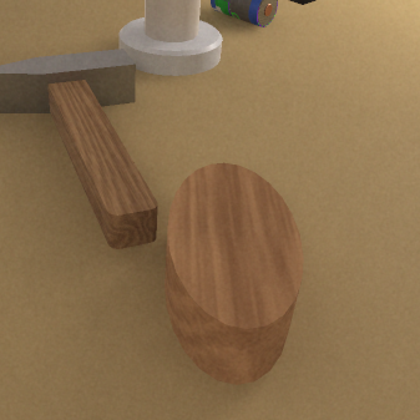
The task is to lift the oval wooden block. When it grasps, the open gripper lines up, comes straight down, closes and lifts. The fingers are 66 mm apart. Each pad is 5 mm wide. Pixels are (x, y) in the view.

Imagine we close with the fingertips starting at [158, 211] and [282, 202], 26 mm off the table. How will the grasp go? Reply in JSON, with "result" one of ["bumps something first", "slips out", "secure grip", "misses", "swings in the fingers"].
{"result": "secure grip"}
